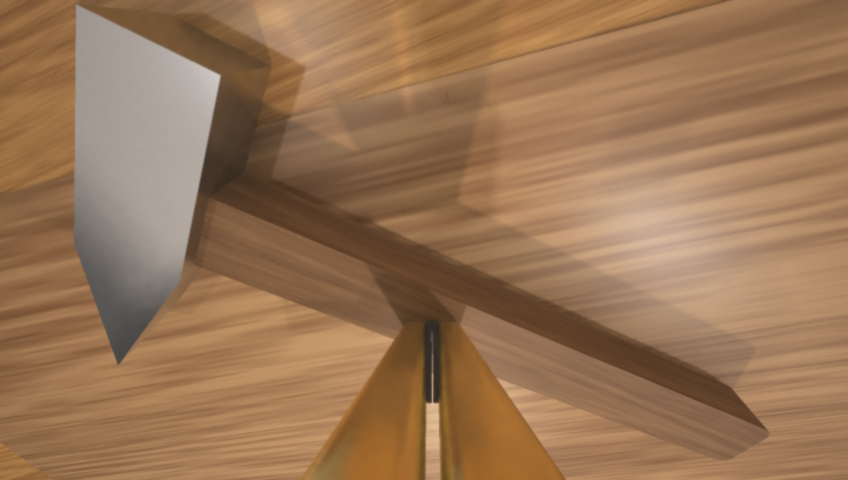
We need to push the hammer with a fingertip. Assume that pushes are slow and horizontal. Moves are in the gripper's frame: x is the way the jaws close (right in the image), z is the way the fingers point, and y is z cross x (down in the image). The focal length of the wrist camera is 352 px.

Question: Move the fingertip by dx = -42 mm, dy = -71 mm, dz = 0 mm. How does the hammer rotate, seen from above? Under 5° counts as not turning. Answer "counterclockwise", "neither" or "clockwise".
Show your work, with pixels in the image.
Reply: The push goes from [432, 328] to [175, 7].
In the image, it goes mostly up.
The center of mass is at [222, 215]. Projected to the push's height, it's at [208, 227].
The push's line passes right of the center of mass.
Pushing up, right of the center of mass, turns it counterclockwise.
Answer: counterclockwise
